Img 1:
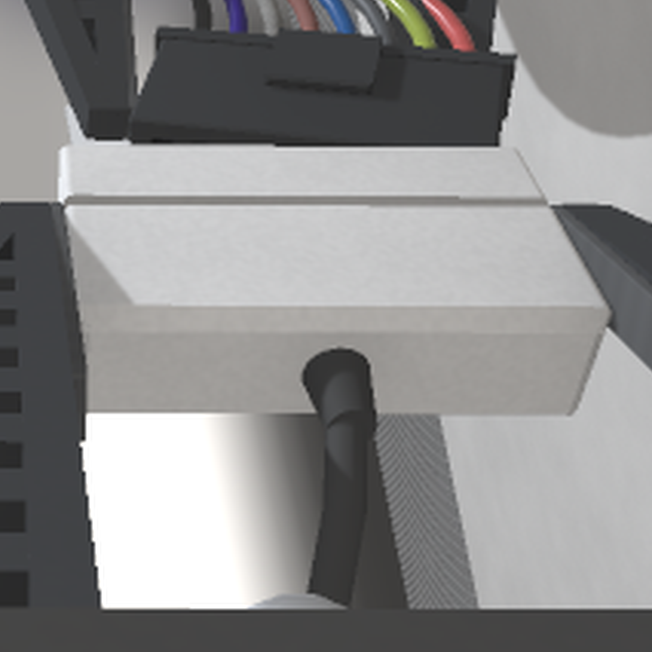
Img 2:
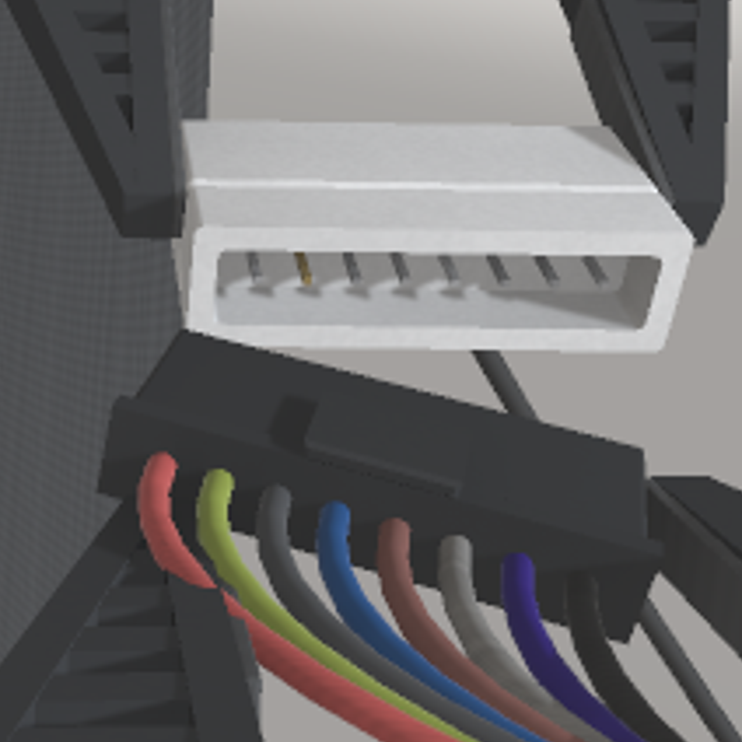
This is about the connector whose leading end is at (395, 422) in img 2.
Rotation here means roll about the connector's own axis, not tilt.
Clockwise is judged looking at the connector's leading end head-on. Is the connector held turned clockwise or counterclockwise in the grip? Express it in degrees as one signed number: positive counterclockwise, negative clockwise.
9
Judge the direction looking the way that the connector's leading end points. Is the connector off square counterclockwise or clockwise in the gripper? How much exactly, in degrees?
9° clockwise
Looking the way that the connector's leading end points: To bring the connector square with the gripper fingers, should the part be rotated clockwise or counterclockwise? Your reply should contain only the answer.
counterclockwise
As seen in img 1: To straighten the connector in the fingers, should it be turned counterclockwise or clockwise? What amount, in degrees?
9° clockwise
